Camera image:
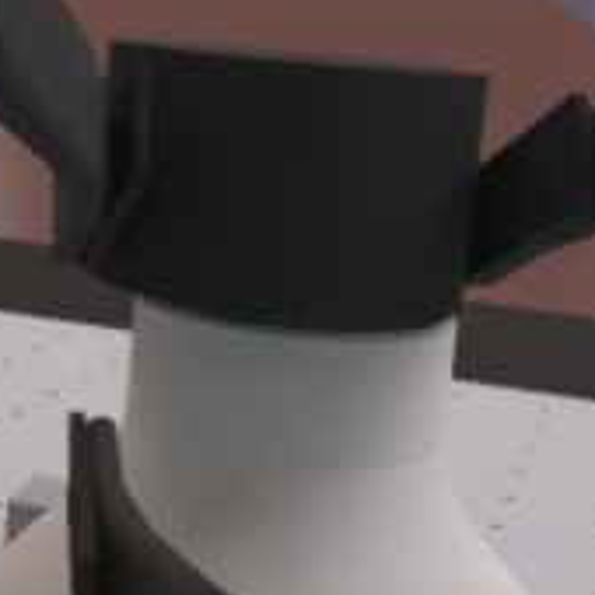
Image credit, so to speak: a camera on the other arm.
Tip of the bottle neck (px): x=294, y=299
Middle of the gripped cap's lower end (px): x=271, y=286
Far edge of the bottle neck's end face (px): x=295, y=274
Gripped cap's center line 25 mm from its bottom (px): x=294, y=78
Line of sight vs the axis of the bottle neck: 80°
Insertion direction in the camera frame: [-0.07, 0.99, 0.14]
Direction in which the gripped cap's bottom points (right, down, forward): [-0.09, 0.99, 0.13]
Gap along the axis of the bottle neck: 1 mm
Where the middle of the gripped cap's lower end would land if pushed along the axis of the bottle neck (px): x=270, y=298
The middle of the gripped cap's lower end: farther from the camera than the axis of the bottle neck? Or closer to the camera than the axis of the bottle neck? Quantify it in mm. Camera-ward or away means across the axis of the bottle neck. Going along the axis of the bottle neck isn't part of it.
Hard to tell from this view: probably between 3 mm closer and 8 mm farther. A closer look or another angle would help.
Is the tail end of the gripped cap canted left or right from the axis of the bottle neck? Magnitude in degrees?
Right, 1°
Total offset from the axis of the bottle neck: 3 mm
